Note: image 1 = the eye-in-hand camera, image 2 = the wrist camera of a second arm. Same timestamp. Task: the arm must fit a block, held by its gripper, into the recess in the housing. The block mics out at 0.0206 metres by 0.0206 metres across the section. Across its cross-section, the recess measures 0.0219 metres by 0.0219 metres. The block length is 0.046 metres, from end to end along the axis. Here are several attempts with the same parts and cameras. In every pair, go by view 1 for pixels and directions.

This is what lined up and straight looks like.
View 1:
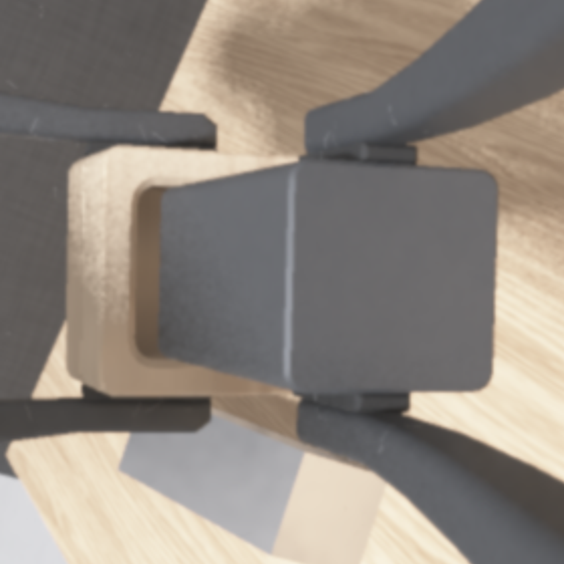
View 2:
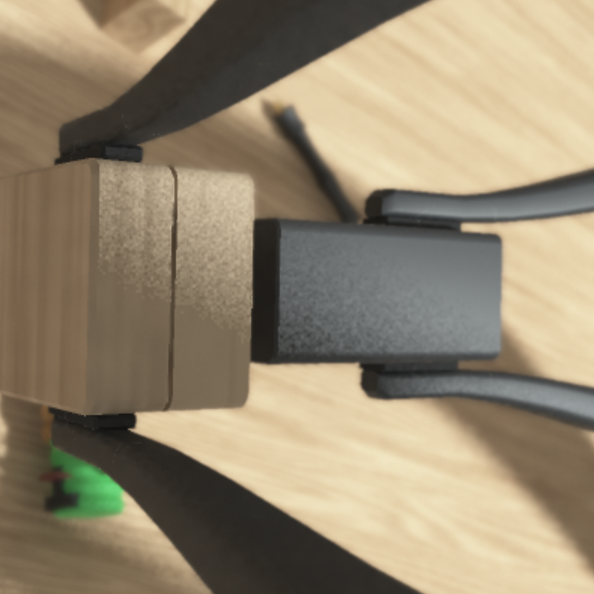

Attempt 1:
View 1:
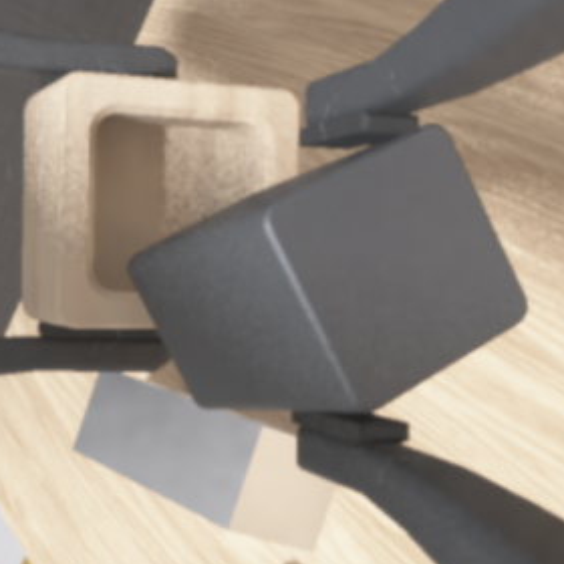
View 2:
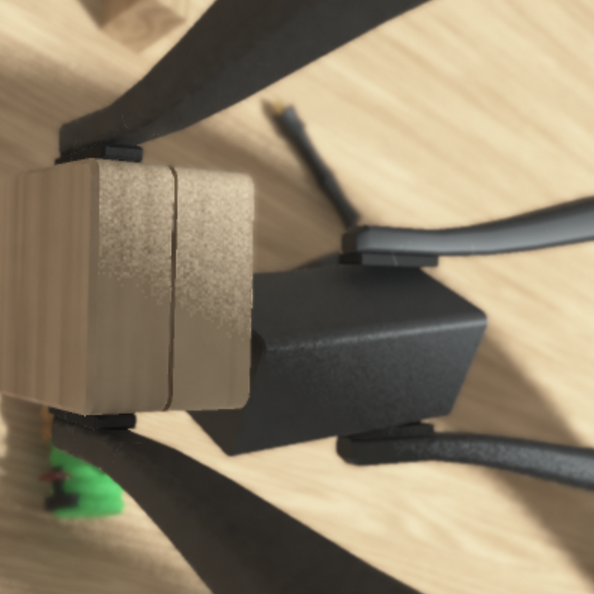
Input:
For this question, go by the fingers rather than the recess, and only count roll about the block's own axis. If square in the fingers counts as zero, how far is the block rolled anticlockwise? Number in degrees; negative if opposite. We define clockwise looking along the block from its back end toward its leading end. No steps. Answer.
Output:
28

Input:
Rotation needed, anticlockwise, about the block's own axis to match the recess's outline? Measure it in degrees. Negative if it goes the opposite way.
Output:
-28

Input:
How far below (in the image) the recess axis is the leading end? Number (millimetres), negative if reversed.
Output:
11.7

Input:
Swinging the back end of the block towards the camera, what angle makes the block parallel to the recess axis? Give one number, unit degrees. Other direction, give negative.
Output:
1

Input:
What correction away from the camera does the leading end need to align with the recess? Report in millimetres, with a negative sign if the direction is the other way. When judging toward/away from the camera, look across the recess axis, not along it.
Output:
-3.7
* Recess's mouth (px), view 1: (183, 205)
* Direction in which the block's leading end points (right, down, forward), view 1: [-0.40, 0.05, 0.91]

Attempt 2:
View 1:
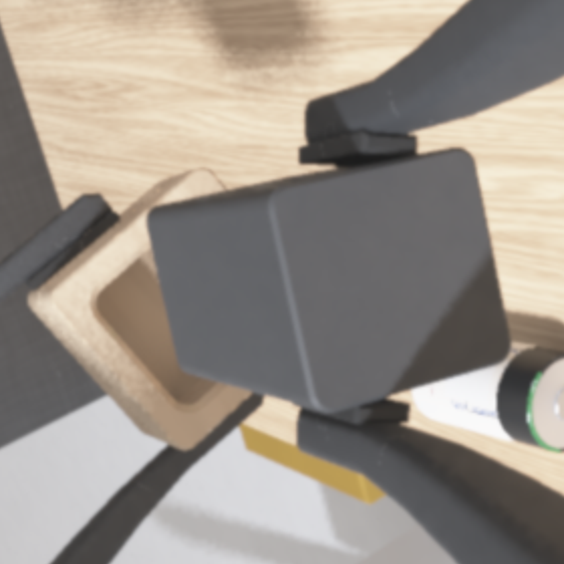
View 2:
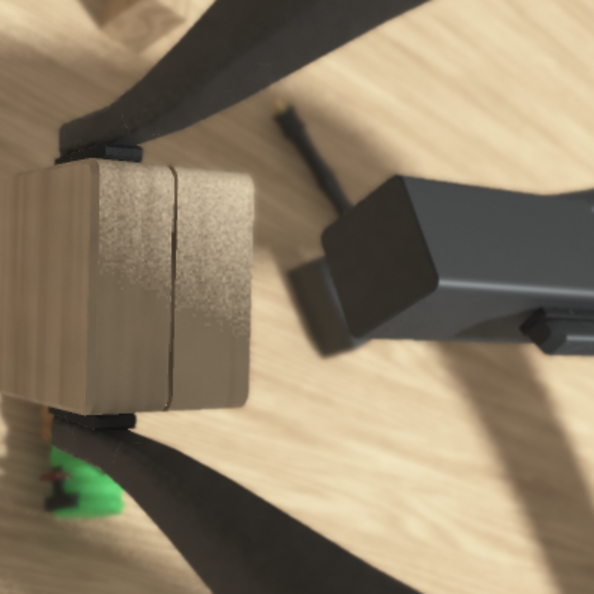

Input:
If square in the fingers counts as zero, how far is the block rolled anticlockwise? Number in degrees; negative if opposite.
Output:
15

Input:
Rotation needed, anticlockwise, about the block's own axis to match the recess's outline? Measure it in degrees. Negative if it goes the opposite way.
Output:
27

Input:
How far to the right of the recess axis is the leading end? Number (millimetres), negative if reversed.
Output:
-3.6

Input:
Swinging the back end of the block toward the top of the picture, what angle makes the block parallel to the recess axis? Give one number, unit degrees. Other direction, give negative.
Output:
1

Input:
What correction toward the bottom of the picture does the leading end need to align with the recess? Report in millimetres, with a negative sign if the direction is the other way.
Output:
4.4
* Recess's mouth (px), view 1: (194, 308)
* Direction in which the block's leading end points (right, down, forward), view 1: [-0.37, -0.04, 0.93]
